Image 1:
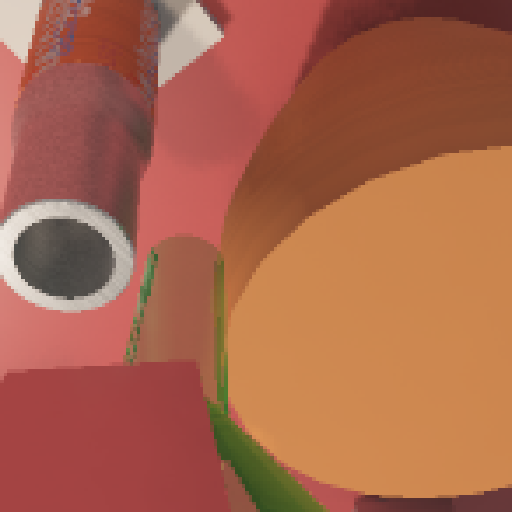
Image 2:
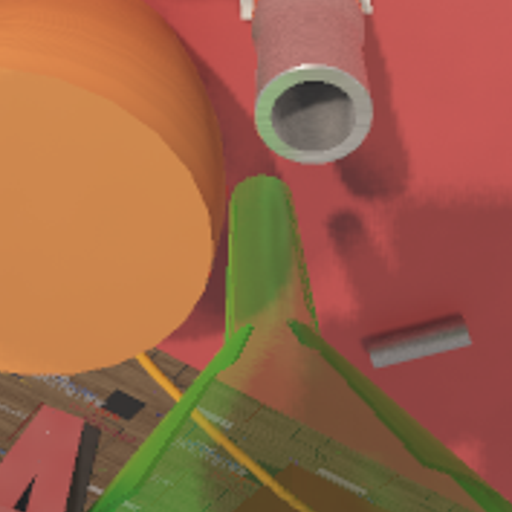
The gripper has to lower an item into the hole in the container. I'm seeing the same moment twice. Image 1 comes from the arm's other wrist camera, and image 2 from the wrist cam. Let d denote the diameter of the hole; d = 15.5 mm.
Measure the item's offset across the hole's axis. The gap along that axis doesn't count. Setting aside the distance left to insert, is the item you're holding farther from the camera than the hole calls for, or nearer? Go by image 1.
Nearer

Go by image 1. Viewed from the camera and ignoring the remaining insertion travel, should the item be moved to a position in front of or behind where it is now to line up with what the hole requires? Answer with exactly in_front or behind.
behind
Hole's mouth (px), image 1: (64, 259)
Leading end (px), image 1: (185, 268)
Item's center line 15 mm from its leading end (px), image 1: (179, 333)
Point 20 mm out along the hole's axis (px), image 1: (50, 351)
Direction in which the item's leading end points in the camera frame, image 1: [0.07, -0.71, 0.70]
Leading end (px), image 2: (261, 200)
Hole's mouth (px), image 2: (313, 117)
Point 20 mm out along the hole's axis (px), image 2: (318, 189)
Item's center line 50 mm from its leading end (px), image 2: (282, 465)
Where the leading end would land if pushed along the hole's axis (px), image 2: (262, 186)
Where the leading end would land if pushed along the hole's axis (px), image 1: (185, 251)

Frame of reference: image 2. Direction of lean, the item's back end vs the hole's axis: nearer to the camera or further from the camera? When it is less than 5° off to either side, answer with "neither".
neither

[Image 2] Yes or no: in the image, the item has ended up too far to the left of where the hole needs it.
Yes
